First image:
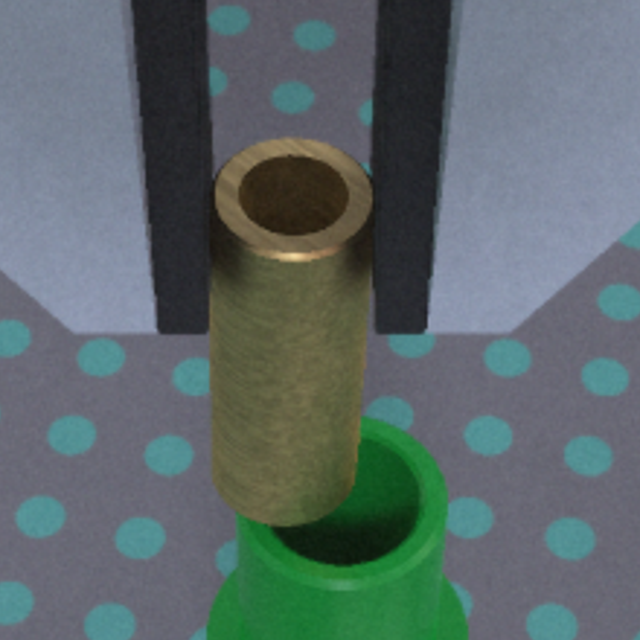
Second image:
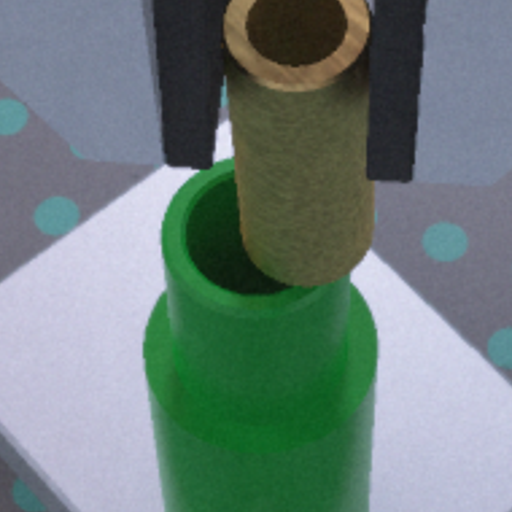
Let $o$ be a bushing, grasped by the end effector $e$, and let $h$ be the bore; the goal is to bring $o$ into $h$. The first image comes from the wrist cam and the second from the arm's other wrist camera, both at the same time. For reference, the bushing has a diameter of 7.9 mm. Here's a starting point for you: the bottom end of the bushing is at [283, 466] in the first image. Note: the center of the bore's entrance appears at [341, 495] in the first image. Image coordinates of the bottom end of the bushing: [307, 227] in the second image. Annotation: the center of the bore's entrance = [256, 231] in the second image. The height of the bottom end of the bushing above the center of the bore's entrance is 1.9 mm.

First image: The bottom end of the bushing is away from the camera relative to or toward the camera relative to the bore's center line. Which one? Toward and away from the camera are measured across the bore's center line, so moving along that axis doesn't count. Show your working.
The first image: leading end at [283, 466], bore at [341, 495]
The second image: leading end at [307, 227], bore at [256, 231]
Let g be the gap along the axis, d the offset away from the first image's camera, and s the offset to the right in the first image
s ≈ -3.2 mm
In the first image it looks 1.5 mm out along the axis: 0.56 g + 0.83 d + 0.02 s = 1.5
In the second image it looks 0.1 mm out along the axis: 0.51 g - 0.85 d + 0.12 s = 0.1
Solving: g = 1.9 mm, d = 0.6 mm
=> Away
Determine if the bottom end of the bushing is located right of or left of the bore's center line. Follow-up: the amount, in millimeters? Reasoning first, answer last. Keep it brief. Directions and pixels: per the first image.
Leading end at [283, 466], bore at [341, 495]
Gap along the axis ≈ 1.9 mm
Pushed straight in, it lands at [283, 485]
Its miss has a component of 58.4 px left
Scale that way ≈ 18.3 px/mm
Offset = 58.4 / 18.3 = 3.2 mm
=> 3.2 mm left
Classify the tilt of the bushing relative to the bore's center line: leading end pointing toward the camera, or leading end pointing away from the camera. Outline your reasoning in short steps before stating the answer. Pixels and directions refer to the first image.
If it were straight, the bushing would be seen about 35° from end-on
It's seen about 37° from end-on
Its back end leans 37 - 35 = 2° away from the camera, so its leading end points toward the camera
=> Toward
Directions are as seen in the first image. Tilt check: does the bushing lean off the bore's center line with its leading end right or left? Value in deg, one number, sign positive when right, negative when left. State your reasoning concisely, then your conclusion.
Leading end at [283, 466]
20 mm back along its center line: [292, 214]
If it were straight, that would be at [282, 224]
The difference has a component of 10.3 px right
At about 21.09 px/mm, that's 10.3 / 21.09 = 0.5 mm
Its back end leans asin(0.5 / 20) = 1° that way, so its leading end points left
=> -1
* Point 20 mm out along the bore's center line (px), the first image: [348, 260]
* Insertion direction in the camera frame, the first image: [0.00, 0.61, 0.80]
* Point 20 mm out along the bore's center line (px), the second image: [248, 36]
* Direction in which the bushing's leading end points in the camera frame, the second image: [0.03, 0.50, 0.87]
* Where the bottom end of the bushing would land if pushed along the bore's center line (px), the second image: [307, 243]
